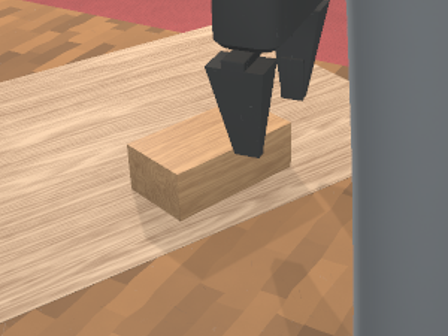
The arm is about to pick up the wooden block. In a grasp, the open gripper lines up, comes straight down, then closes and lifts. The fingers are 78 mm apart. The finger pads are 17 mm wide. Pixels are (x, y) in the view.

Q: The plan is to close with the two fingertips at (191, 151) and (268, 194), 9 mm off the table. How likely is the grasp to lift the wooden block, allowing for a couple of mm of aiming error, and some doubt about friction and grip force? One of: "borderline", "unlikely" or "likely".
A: borderline
